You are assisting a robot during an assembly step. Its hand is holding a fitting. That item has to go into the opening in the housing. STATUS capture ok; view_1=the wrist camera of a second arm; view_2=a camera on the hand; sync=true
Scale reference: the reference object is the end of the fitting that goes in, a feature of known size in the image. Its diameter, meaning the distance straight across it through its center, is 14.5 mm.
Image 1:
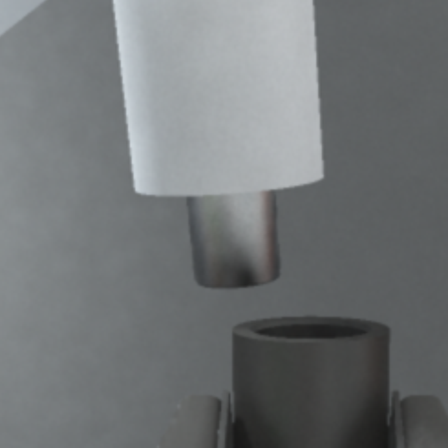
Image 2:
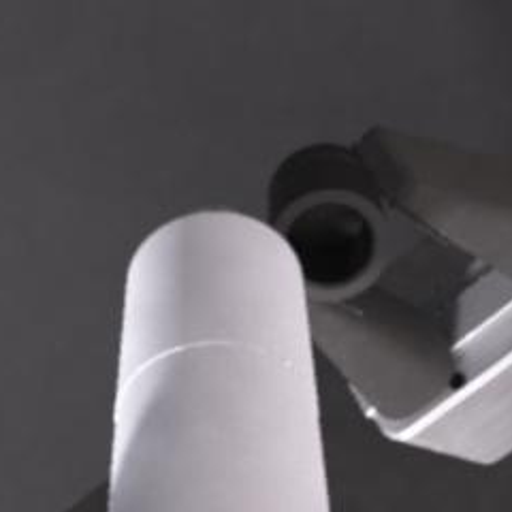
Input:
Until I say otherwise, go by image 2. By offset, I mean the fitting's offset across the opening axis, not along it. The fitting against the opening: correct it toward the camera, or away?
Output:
away
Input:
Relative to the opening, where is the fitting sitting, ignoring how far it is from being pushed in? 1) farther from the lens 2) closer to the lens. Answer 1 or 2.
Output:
2
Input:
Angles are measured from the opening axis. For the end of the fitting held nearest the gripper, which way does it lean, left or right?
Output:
right
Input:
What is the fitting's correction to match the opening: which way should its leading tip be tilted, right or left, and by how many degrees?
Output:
Right, 1.8 degrees
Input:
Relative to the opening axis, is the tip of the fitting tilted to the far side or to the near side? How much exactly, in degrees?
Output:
Near side, 7.3 degrees
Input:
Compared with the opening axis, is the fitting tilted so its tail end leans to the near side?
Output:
No
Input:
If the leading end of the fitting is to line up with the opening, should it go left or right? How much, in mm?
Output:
Right, 21.5 mm
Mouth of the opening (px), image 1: (311, 328)
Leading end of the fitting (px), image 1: (238, 278)
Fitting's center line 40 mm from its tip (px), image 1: (216, 29)
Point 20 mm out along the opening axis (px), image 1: (311, 191)
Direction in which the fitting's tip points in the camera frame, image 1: [0.06, 0.97, 0.25]
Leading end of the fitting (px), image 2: (214, 238)
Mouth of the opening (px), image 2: (329, 247)
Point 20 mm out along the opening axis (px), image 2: (336, 298)
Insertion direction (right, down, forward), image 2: [0.03, -0.62, 0.79]
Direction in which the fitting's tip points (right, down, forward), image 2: [-0.01, -0.71, 0.70]
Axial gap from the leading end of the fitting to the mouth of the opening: 5.3 mm
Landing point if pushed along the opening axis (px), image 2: (215, 226)
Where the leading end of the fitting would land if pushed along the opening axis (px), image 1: (238, 310)
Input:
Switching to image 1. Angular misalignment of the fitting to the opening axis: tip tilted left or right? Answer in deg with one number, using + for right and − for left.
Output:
3.9
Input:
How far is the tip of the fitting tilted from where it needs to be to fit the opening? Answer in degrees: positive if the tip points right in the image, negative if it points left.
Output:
+3.9°
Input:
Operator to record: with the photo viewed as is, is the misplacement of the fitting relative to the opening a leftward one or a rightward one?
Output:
Leftward
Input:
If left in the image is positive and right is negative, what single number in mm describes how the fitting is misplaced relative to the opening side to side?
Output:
+11.3 mm
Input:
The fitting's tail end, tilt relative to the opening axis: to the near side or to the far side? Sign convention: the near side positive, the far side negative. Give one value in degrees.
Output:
6.4
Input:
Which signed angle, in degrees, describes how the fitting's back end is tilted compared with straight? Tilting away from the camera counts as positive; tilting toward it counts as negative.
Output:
-6.4°
